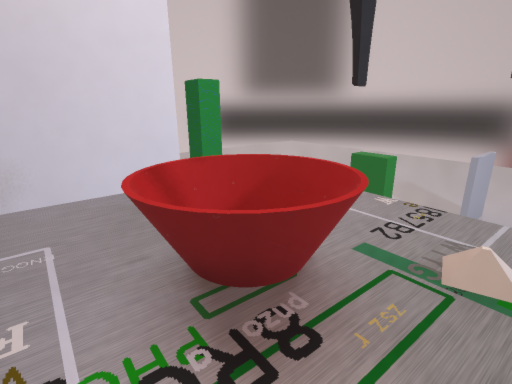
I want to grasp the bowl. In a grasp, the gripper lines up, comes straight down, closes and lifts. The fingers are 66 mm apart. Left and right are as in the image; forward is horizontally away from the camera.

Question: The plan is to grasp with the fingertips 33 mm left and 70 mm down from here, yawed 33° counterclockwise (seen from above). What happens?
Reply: It swings in the fingers, since they grip too far from its center of mass.
